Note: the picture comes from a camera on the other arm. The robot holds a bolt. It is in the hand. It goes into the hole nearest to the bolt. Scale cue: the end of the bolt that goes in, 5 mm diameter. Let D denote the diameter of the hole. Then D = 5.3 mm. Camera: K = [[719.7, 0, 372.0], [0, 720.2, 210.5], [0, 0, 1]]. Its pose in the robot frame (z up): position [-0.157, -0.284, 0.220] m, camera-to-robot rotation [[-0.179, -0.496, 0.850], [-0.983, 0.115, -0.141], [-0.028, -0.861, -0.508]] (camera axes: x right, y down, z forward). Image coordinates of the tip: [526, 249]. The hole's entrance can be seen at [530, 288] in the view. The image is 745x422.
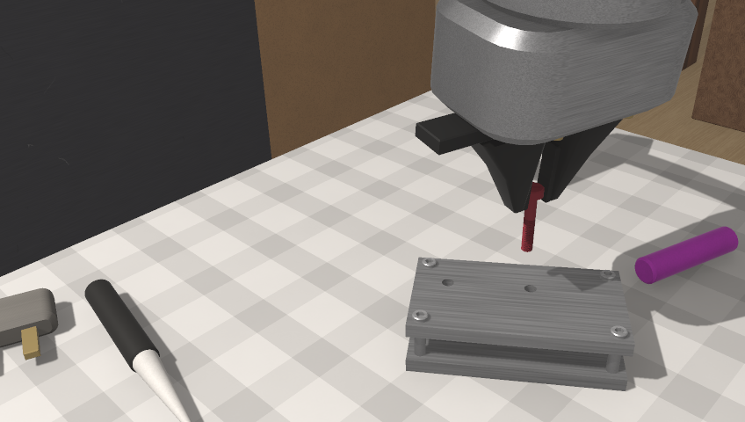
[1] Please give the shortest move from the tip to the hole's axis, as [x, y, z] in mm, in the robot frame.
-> [-4.7, -1.4, 0.0]
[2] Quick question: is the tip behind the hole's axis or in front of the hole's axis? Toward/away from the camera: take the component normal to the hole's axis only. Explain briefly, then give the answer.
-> Tip at [526, 249], hole at [530, 288]
Gap along the axis ≈ 17.8 mm
Pushed straight in, it lands at [523, 282]
Its miss has a component of 5.0 px away from the viewer
Scale that way ≈ 1.34 px/mm
Offset = 5.0 / 1.34 = 3.7 mm
Answer: Behind
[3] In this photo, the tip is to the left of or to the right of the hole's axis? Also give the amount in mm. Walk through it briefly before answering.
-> Tip at [526, 249], hole at [530, 288]
Gap along the axis ≈ 17.8 mm
Pushed straight in, it lands at [523, 282]
Its miss has a component of 7.5 px to the left
Scale that way ≈ 2.33 px/mm
Offset = 7.5 / 2.33 = 3.2 mm
Answer: Left, 3.2 mm
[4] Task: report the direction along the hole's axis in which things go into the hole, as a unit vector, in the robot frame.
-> [0.00, 0.00, -1.00]
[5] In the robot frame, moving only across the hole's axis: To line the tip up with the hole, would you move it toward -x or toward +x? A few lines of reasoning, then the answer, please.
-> Move to the right ≈ 3.2 mm, along [-0.41, -0.91, 0.00]
Move away from the viewer ≈ -3.7 mm, along [0.91, -0.41, 0.00]
x: 3.2 × -0.41 + -3.7 × 0.91 = -4.7 mm
Answer: -x
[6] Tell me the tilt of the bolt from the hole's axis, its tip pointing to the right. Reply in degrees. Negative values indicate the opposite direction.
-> 0
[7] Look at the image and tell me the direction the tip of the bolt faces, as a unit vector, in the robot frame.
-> [0.00, 0.00, -1.00]
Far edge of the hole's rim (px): [530, 285]
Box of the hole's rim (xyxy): [524, 284, 536, 292]
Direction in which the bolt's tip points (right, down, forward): [0.03, 0.86, 0.51]
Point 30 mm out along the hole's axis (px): [536, 230]
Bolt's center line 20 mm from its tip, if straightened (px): [530, 209]
